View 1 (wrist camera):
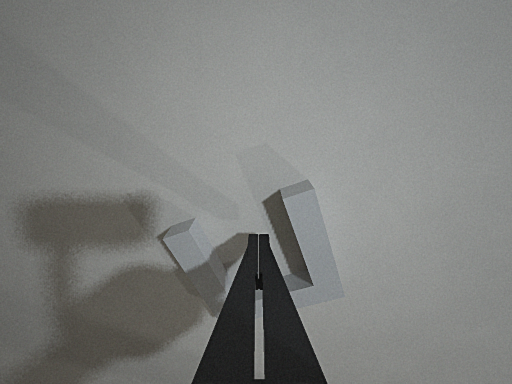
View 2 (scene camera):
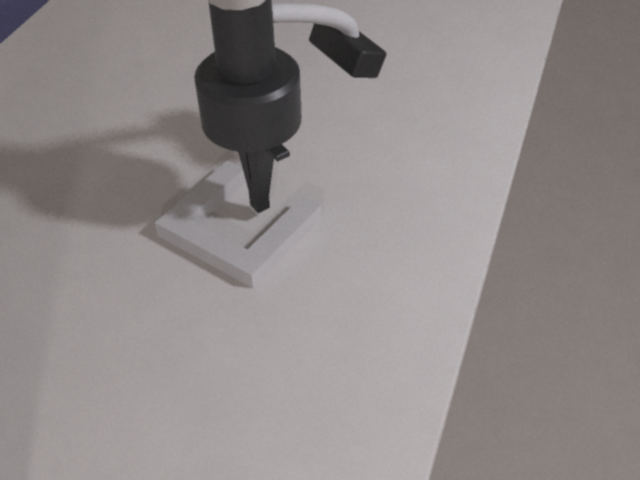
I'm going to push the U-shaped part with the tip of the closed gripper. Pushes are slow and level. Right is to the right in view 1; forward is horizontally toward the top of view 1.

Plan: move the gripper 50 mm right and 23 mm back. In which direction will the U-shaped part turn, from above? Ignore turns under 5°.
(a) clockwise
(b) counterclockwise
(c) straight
a
